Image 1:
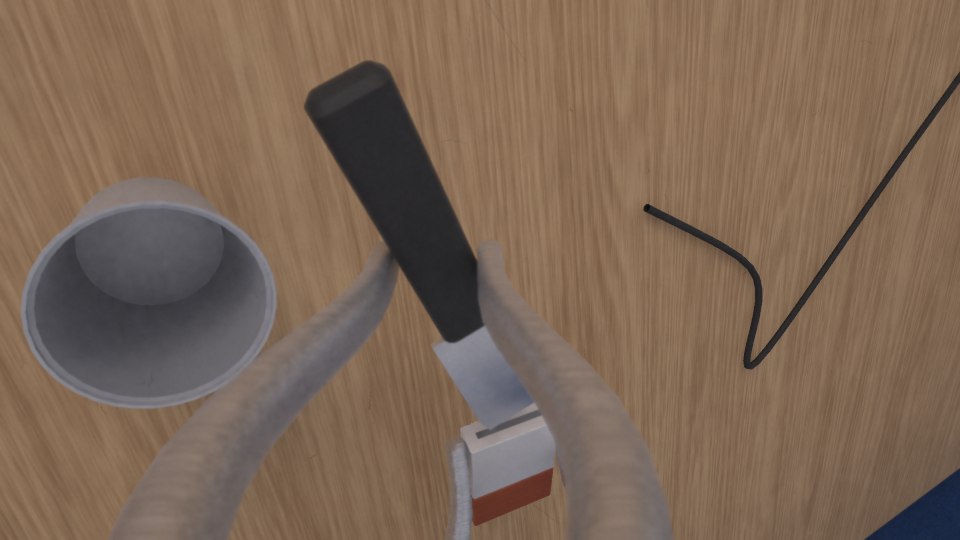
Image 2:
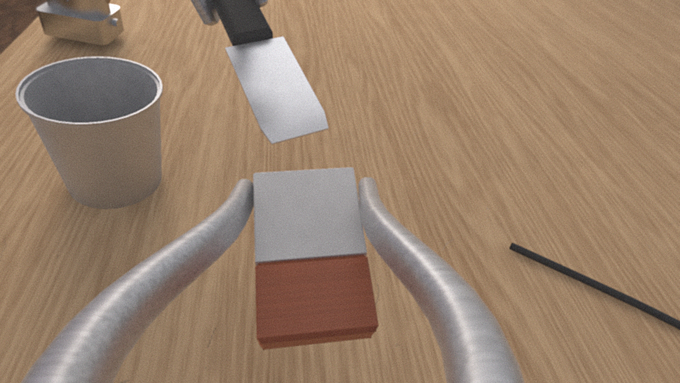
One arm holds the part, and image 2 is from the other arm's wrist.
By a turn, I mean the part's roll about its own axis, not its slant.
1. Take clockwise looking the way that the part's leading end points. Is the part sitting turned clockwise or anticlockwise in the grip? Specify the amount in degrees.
Anticlockwise, 25.8°

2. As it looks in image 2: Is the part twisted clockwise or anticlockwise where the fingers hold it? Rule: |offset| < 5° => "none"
Clockwise
